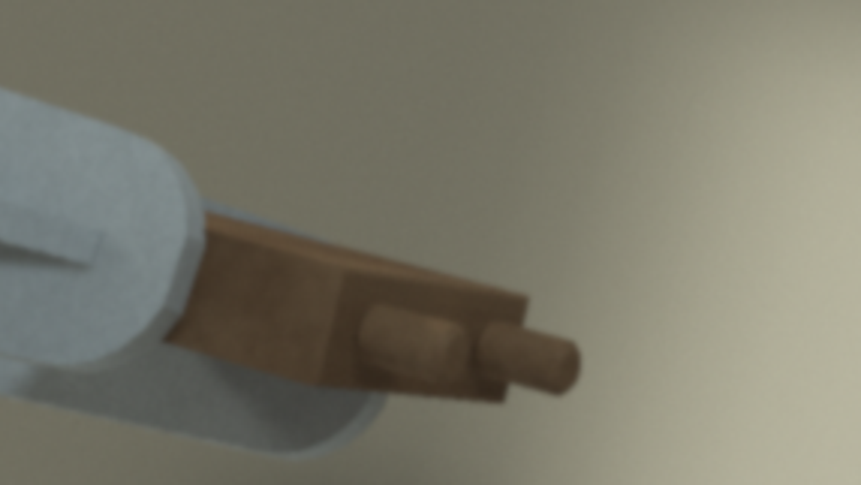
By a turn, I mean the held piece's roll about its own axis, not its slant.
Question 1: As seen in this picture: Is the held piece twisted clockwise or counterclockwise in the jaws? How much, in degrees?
Counterclockwise, 10°
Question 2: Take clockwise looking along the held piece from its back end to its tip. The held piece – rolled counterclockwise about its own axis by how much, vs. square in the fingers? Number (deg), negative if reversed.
-10
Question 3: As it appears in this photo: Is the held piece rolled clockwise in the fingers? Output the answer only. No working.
No
